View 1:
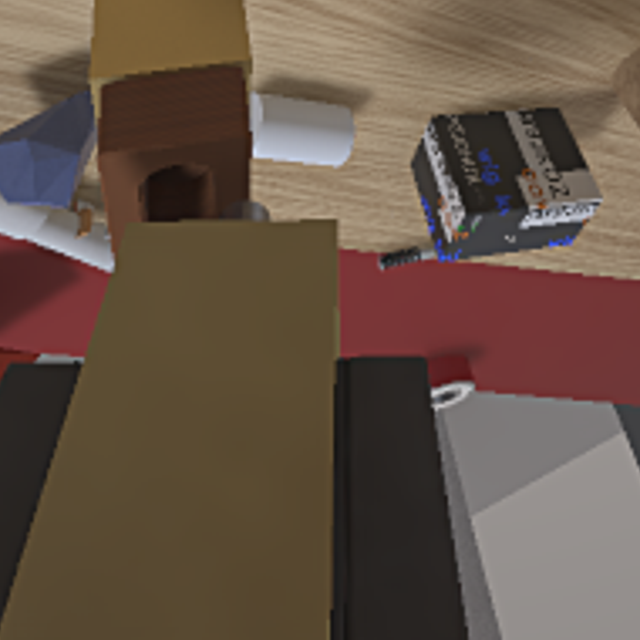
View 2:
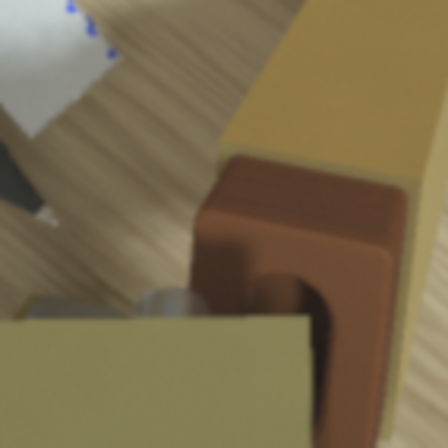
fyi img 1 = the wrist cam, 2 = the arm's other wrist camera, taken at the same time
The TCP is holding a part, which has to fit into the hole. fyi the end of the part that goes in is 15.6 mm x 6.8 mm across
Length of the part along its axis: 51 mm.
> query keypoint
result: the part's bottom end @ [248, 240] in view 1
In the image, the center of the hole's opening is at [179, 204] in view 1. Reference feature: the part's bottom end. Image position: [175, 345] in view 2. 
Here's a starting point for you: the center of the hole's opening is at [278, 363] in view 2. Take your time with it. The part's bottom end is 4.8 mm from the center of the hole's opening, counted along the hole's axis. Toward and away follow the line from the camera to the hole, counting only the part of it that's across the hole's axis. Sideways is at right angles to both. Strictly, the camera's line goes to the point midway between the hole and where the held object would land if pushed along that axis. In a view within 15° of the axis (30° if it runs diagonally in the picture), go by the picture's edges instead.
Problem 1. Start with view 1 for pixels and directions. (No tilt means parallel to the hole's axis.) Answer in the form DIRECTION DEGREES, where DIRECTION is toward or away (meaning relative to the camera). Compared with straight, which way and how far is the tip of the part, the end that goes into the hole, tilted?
away 13.4
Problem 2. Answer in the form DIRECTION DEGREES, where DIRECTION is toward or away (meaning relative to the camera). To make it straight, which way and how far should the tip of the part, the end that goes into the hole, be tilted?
toward 13.4
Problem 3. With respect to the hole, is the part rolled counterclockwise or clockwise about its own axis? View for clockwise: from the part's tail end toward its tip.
counterclockwise
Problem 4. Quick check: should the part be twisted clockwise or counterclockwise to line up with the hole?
clockwise
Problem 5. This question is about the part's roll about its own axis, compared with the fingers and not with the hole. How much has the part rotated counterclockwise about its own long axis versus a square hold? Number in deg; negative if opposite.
0.0
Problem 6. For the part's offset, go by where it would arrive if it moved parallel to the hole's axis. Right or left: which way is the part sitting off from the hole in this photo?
right
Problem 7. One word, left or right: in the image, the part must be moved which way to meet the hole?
left
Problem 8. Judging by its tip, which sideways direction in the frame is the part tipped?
Right
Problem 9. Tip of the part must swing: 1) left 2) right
1
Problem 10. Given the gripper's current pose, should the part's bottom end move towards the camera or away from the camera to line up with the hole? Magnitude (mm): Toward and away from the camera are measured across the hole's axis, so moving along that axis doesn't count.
towards, 3.5 mm
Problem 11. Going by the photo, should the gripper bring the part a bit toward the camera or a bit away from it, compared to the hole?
A bit toward the camera, 3.5 mm.
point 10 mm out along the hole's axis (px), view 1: [183, 282]
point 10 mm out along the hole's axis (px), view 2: [247, 443]
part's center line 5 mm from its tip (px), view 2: [168, 396]
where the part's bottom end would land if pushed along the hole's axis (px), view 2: [193, 312]
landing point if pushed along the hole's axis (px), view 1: [244, 206]
